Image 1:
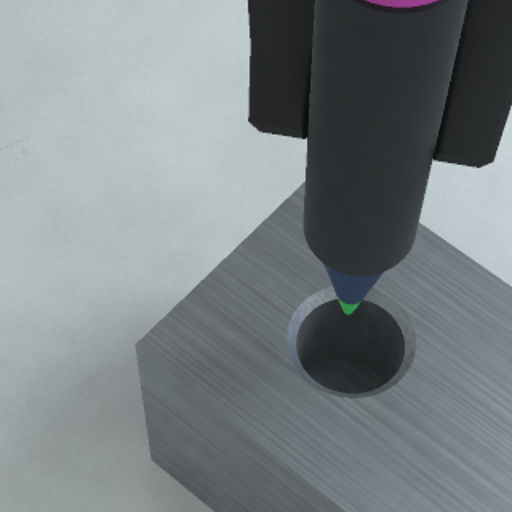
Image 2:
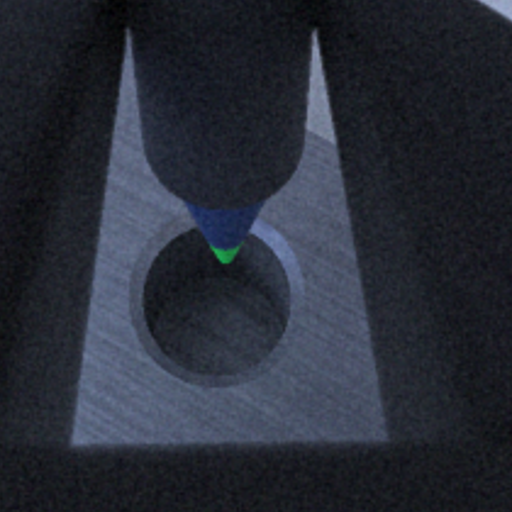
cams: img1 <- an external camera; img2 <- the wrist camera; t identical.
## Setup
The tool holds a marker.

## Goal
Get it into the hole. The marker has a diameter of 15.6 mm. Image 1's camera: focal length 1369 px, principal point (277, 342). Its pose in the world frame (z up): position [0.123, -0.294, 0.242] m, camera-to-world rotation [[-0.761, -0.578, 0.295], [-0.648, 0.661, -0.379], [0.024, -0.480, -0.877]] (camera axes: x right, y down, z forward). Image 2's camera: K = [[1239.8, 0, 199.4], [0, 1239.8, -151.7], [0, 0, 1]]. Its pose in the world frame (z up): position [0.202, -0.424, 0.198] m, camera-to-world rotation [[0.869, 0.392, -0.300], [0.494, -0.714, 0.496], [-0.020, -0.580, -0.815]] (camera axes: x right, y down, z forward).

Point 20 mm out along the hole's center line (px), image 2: (215, 239)
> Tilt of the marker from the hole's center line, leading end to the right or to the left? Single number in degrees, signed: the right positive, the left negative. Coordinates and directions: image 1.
0
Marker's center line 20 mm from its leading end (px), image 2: (224, 174)
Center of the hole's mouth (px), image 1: (351, 340)
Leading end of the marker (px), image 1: (348, 309)
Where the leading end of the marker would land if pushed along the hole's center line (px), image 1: (343, 343)
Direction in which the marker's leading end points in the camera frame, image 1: [-0.01, 0.39, 0.92]
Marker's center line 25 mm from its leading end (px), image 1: (358, 236)
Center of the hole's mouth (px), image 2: (216, 293)
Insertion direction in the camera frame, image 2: [0.02, 0.58, 0.81]
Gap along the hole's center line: 11.1 mm
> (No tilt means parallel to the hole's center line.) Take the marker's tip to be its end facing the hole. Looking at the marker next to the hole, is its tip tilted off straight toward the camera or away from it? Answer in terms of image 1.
Its tip is tilted off away from the camera.
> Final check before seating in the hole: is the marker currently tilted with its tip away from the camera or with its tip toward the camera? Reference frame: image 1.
It is tilted with its tip 6° away from the camera.
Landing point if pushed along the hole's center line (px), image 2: (226, 285)
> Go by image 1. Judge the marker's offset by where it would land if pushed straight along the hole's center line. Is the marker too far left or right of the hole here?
left
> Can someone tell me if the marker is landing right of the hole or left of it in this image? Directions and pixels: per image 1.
It's landing left of it.
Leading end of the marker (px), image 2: (225, 257)
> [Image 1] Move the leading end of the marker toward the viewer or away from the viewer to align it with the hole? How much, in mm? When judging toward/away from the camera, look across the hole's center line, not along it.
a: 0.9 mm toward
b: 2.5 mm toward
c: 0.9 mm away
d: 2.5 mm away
c
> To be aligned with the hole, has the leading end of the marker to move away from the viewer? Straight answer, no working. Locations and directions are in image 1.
Yes
